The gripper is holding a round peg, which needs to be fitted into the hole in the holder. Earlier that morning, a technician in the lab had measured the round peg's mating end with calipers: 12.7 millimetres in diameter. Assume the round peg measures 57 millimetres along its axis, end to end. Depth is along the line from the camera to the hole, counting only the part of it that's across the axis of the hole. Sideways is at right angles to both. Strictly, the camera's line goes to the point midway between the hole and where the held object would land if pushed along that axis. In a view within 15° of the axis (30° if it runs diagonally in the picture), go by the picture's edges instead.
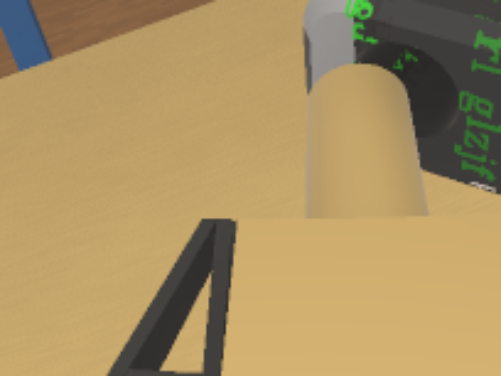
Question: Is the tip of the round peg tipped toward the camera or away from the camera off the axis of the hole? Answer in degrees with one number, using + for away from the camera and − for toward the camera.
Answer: 20
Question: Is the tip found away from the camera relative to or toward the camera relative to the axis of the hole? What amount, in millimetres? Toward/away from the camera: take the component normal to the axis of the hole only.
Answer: Away, 3.6 mm
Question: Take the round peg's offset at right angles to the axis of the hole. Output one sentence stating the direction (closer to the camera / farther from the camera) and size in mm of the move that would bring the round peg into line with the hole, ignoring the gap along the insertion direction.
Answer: Move it 3.6 mm closer to the camera.
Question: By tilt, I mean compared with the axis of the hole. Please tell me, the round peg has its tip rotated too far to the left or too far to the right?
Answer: Too far to the left.
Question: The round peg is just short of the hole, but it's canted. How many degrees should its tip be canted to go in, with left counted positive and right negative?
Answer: -23°
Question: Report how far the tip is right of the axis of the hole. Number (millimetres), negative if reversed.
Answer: -3.6
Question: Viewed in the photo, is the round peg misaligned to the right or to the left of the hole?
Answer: Left
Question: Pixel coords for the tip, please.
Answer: [357, 106]
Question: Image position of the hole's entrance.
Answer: [404, 91]
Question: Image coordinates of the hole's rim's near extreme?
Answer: [430, 56]
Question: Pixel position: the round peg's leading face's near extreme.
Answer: [377, 66]
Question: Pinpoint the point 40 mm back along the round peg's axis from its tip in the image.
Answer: [378, 365]
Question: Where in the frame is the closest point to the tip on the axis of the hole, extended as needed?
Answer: [393, 107]
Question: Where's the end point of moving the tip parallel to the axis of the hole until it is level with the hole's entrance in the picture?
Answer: [369, 91]
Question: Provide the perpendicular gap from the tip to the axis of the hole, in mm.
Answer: 5.1 mm
